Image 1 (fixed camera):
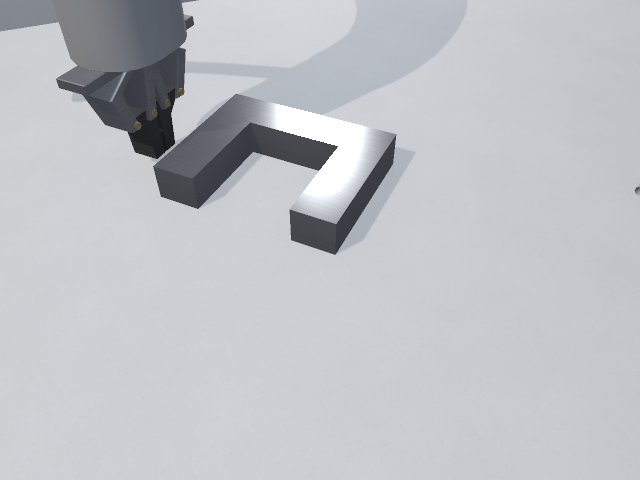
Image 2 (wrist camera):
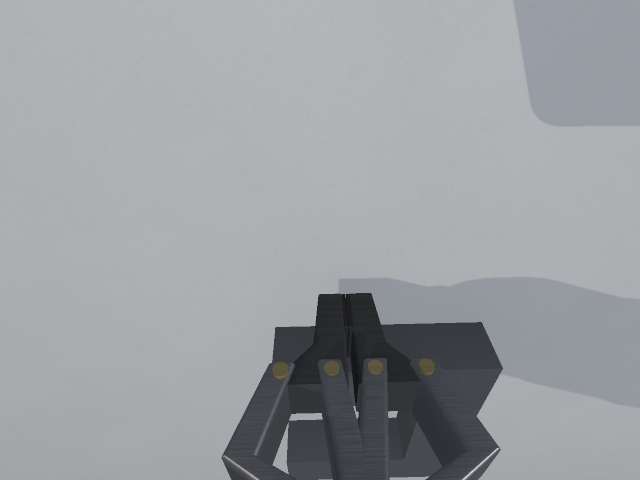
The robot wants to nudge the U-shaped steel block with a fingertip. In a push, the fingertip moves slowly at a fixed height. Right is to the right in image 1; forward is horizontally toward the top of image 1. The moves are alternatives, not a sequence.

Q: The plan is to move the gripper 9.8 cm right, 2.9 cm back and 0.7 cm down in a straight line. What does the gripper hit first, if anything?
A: The U-shaped steel block

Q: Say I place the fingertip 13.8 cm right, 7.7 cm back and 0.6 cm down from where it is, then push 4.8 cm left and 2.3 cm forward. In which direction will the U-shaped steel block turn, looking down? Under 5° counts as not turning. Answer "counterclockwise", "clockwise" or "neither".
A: clockwise

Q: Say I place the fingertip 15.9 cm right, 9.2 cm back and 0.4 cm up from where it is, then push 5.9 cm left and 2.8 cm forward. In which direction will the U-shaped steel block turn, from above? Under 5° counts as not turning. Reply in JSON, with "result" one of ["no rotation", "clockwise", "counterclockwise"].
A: {"result": "clockwise"}

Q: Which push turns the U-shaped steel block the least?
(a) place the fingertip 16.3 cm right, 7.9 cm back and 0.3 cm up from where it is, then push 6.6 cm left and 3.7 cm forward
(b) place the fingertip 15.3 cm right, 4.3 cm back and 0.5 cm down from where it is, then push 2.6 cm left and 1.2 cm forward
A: (b)

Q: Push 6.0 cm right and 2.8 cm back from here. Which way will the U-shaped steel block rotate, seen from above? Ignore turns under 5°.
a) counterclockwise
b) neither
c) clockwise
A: a

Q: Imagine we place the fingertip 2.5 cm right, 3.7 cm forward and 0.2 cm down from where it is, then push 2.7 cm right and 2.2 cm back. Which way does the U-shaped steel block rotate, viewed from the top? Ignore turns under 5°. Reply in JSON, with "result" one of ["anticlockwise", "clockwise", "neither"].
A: {"result": "neither"}

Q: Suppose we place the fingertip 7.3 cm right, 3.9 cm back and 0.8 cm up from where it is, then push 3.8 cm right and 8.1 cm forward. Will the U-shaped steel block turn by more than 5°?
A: No.

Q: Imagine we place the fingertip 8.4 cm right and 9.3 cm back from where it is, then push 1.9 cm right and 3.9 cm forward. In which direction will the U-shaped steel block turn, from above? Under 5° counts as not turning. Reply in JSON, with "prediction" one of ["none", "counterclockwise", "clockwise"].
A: {"prediction": "counterclockwise"}

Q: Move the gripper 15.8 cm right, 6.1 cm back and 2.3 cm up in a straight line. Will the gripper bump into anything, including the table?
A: Yes.

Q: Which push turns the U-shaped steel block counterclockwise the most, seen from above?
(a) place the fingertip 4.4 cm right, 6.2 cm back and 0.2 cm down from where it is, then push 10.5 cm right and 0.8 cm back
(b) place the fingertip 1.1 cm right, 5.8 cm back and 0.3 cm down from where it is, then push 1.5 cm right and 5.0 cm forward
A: (a)
